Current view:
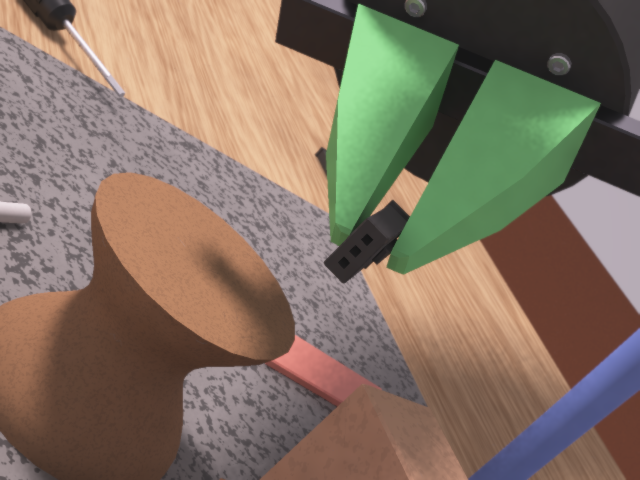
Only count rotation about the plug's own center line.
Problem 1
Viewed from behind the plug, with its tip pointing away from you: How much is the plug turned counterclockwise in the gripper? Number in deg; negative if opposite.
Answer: +22
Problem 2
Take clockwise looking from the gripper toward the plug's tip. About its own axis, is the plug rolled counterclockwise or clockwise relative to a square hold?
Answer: Counterclockwise
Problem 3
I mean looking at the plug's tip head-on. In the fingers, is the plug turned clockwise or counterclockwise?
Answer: Clockwise
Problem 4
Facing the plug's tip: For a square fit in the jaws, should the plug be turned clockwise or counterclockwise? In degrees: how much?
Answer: 22 deg counterclockwise
